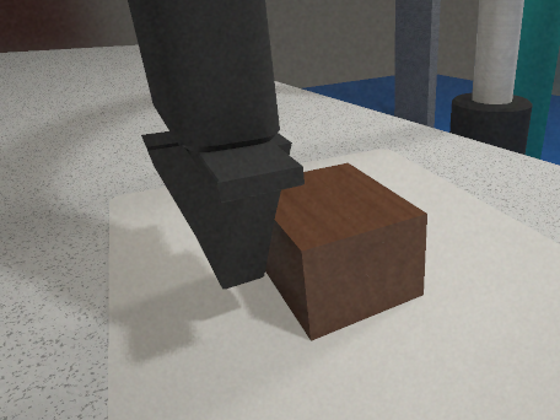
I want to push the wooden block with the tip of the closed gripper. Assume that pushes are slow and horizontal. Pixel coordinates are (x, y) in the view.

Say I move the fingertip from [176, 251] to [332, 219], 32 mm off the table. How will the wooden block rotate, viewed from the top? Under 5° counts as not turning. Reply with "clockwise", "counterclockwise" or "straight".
straight
